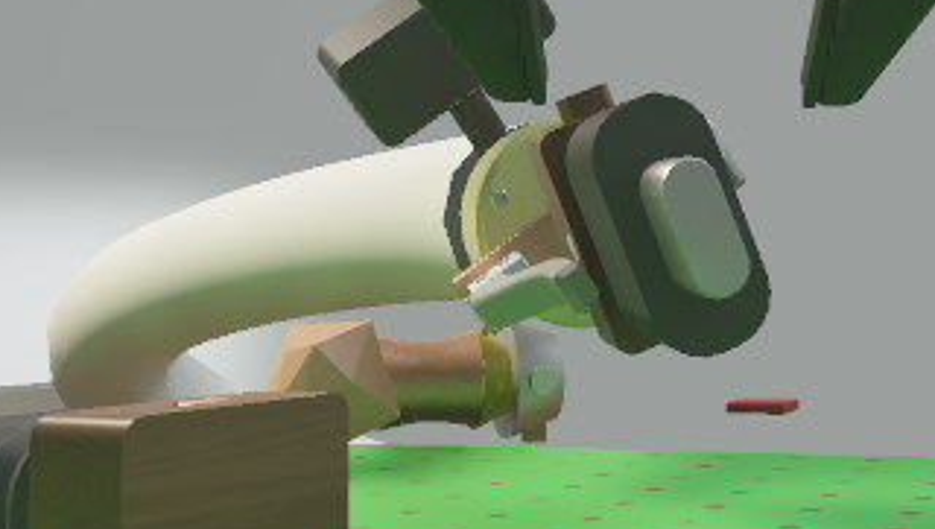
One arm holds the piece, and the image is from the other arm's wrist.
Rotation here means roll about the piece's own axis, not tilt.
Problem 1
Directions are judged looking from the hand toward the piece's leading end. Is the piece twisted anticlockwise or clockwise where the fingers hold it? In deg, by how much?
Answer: anticlockwise, 15 deg
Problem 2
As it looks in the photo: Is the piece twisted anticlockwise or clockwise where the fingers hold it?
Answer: clockwise
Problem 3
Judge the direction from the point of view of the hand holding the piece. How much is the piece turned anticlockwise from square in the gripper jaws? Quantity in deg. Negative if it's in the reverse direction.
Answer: 15
